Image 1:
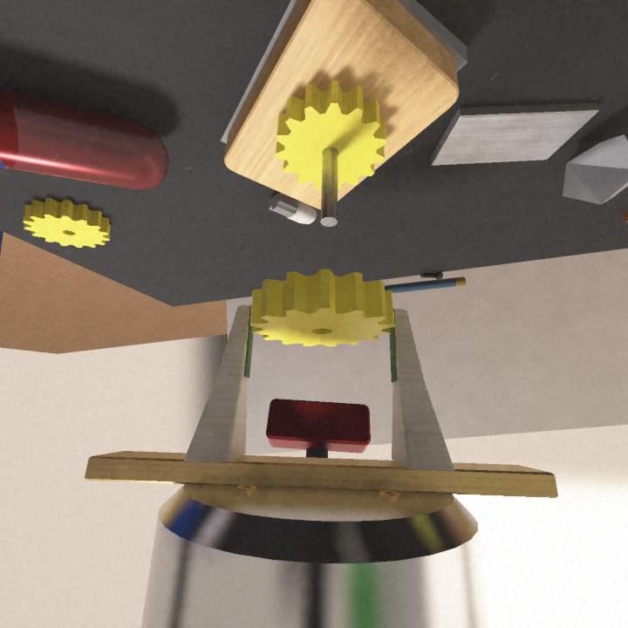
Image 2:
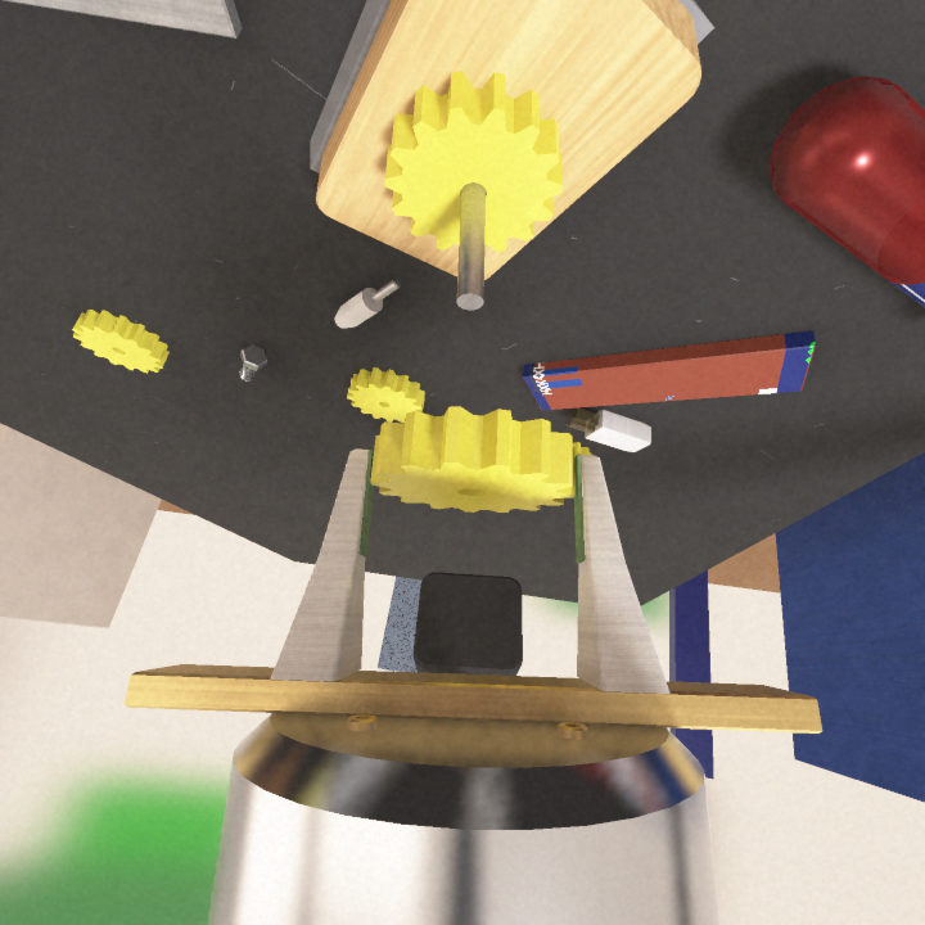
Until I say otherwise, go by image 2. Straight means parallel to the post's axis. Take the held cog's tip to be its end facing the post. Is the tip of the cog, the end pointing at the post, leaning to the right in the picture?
Yes
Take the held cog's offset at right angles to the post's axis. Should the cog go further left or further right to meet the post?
left
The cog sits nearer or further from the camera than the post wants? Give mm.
Further, 6.8 mm.
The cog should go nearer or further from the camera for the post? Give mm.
Nearer, 6.8 mm.
